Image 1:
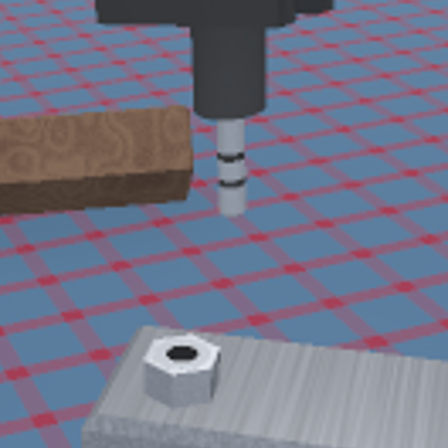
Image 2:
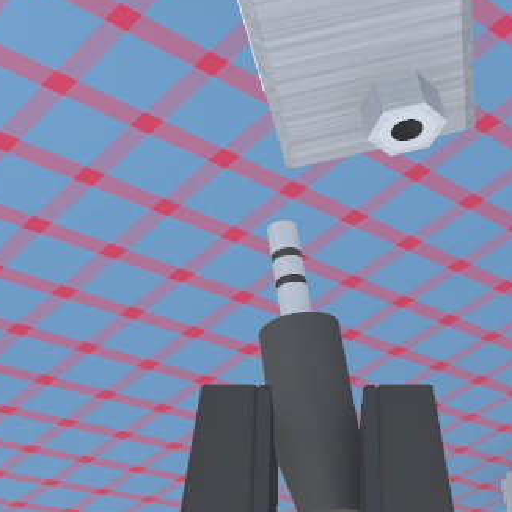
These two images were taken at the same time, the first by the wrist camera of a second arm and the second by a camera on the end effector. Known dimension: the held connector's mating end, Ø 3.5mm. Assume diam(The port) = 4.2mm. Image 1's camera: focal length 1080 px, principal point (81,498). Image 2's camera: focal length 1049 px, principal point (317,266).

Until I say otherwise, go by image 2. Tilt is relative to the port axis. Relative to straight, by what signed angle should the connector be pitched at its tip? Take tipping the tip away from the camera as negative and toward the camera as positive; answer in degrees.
-4°
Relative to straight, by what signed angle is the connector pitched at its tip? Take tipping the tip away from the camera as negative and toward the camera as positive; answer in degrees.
+4°
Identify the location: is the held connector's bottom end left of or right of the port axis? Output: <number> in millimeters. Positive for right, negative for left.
-17
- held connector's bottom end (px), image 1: (232,214)
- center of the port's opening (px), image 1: (182,354)
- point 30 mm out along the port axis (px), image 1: (184,123)
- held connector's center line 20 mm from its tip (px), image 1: (228,59)
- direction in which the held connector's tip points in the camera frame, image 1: [0.11, 0.80, 0.60]
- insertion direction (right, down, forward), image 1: [0.05, 0.78, 0.63]
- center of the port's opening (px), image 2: (407,130)
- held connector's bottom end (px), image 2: (281,224)
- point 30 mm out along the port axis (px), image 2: (463,336)
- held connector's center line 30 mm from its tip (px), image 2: (321,467)
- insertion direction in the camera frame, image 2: [-0.16, -0.83, 0.54]
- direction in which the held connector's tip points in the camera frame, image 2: [-0.16, -0.86, 0.48]
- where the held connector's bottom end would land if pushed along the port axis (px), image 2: (267,148)
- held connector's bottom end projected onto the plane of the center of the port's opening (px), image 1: (229,293)
